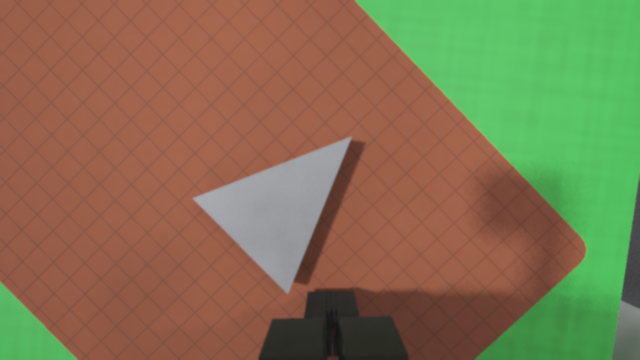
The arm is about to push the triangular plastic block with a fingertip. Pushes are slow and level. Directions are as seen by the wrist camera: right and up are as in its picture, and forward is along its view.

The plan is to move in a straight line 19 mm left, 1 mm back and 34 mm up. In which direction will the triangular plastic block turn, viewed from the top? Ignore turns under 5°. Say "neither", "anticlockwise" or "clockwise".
clockwise
